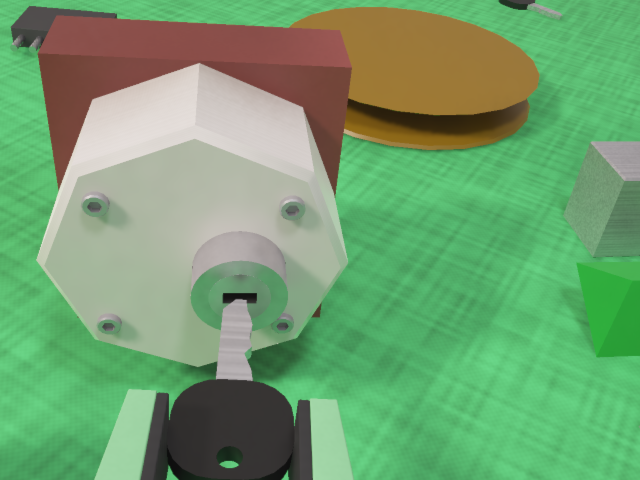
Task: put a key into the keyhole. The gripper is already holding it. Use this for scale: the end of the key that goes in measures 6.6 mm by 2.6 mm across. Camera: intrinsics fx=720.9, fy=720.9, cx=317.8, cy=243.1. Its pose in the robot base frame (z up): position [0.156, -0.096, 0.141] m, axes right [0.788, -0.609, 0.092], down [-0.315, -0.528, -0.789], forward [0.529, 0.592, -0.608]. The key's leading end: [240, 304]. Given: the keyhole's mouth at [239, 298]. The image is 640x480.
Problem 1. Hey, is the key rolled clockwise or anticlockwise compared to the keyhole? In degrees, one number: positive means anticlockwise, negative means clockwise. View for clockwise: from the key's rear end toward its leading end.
-2
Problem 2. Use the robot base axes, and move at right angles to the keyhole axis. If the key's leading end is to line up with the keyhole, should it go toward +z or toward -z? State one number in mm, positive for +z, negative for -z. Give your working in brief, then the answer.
Move to the right ≈ -0.2 mm, along [0.85, -0.53, 0.04]
Move further from the camera ≈ 2.3 mm, along [0.04, -0.02, -1.00]
z: -0.2 × 0.04 + 2.3 × -1.0 = -2.3 mm
=> -2.3
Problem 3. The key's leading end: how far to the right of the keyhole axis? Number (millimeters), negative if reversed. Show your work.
Leading end at [240, 304], keyhole at [239, 298]
Gap along the axis ≈ 4.4 mm
Pushed straight in, it lands at [240, 289]
Its miss has a component of 0.9 px to the right
Scale that way ≈ 5.01 px/mm
Offset = 0.9 / 5.01 = 0.2 mm
=> +0.2
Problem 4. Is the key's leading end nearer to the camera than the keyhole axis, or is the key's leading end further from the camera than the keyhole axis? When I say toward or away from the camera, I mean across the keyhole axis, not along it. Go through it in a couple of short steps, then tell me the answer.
Leading end at [240, 304], keyhole at [239, 298]
Gap along the axis ≈ 4.4 mm
Pushed straight in, it lands at [240, 289]
Its miss has a component of 8.6 px nearer to the camera
Scale that way ≈ 3.72 px/mm
Offset = 8.6 / 3.72 = 2.3 mm
=> Nearer
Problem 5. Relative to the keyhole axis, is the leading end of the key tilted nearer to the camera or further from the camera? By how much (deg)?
Further, 2°
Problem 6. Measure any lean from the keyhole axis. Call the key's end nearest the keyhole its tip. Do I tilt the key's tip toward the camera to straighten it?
Yes.
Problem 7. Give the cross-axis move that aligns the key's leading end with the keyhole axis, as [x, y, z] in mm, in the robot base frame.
[-0.1, 0.0, -2.3]
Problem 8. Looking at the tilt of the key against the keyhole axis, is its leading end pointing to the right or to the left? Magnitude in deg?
Right, 4°
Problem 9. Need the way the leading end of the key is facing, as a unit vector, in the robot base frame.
[0.58, 0.81, -0.03]
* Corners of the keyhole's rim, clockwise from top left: [222, 292], [257, 292], [256, 303], [222, 303]
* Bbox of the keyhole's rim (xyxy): [222, 292, 257, 303]
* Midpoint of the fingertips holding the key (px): [231, 430]
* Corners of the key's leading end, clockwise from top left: [236, 299], [246, 299], [245, 310], [235, 309]
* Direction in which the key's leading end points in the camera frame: [-0.04, -0.59, 0.81]
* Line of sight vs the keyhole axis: 42°
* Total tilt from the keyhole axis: 4°
